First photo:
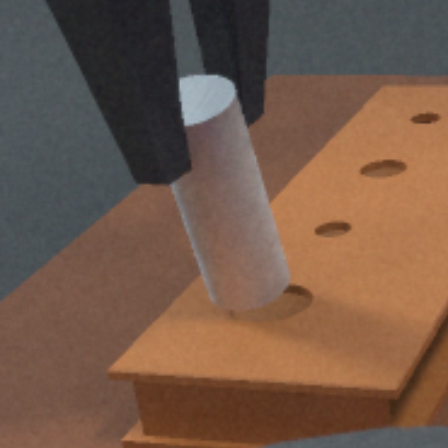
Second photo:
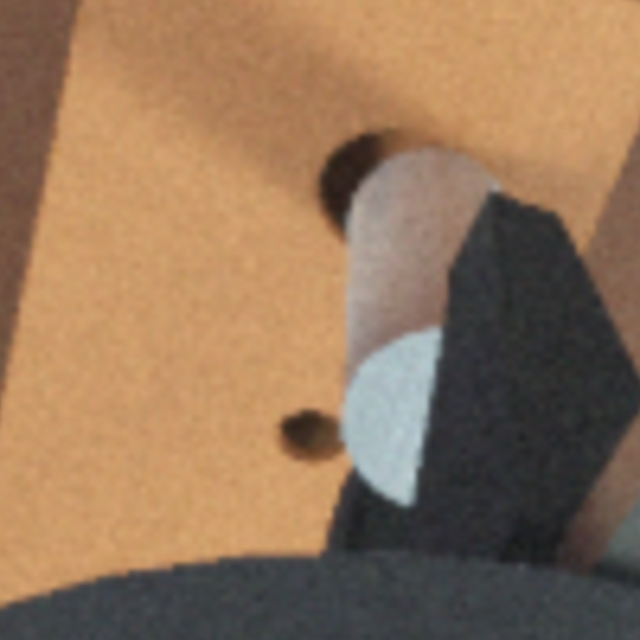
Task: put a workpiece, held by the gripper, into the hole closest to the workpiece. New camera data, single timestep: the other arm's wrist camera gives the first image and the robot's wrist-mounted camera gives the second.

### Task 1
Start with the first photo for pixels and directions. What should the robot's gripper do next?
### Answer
Swing the workpiece's back end 7 degrees to the right and 14 degrees further from the camera, pivoting on its tip. Shift the workpiece 4 mm to the right and 1 mm nearer to the camera. Then guide it straight in.
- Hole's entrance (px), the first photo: [271, 302]
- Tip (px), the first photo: [249, 283]
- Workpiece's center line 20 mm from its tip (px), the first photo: [222, 200]
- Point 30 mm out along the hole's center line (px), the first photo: [248, 156]
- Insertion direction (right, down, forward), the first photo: [0.07, 0.91, 0.42]
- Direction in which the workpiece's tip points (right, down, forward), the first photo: [0.13, 0.76, 0.63]
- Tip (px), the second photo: [429, 224]
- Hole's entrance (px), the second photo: [395, 196]
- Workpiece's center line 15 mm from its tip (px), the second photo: [433, 284]
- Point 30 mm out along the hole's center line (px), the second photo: [374, 393]
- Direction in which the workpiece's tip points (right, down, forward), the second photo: [-0.01, -0.41, 0.91]
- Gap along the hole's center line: 4 mm
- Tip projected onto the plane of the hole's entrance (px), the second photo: [432, 198]
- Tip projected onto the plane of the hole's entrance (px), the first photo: [252, 303]

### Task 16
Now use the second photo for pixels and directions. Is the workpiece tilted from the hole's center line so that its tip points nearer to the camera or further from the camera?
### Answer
Further

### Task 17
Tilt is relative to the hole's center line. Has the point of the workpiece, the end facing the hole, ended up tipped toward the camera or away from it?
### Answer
Away from it
